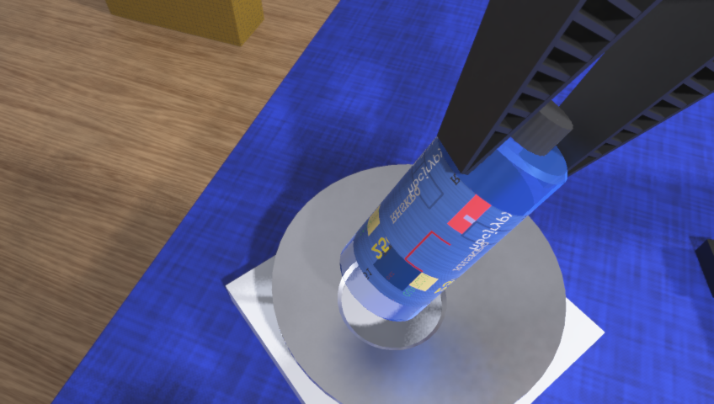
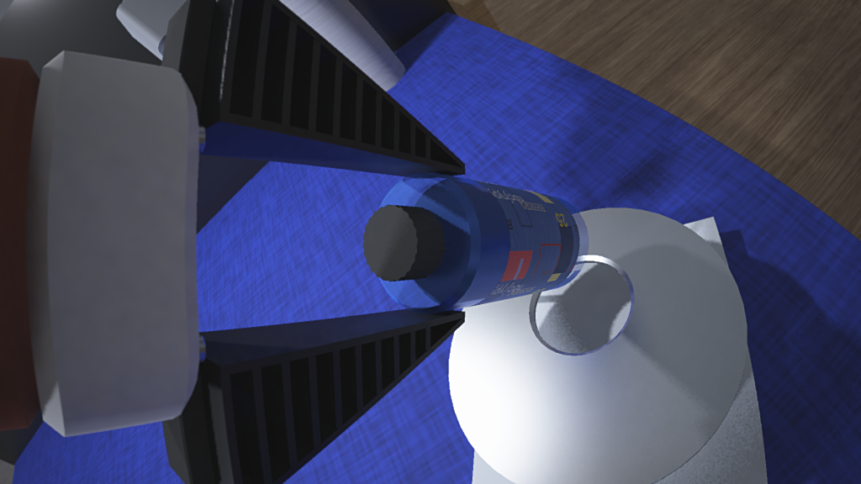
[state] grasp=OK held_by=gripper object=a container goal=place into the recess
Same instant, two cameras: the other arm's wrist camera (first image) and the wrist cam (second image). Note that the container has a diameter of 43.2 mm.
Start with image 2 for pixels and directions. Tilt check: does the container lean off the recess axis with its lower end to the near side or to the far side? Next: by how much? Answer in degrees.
24.7 degrees to the far side
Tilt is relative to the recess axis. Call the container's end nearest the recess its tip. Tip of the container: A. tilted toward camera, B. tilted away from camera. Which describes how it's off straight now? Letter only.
B
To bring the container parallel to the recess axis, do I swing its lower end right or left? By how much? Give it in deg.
21.1 degrees left
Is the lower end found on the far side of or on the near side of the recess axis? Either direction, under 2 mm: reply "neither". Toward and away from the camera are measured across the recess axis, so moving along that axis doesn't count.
far side
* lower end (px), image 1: (379, 280)
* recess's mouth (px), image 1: (392, 297)
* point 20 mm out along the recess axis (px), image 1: (394, 278)
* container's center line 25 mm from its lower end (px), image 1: (412, 246)
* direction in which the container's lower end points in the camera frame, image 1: [-0.51, 0.64, 0.57]
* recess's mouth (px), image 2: (580, 303)
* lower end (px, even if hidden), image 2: (546, 242)
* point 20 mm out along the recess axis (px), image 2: (569, 285)
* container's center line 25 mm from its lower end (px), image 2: (521, 242)
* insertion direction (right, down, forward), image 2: [0.52, 0.53, 0.67]
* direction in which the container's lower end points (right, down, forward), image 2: [0.64, 0.00, 0.77]
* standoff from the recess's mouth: 39 mm
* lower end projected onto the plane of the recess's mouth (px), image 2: (571, 282)
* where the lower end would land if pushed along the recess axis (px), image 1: (376, 317)
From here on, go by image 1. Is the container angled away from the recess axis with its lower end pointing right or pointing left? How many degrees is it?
28.3 degrees left
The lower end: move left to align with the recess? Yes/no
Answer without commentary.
no
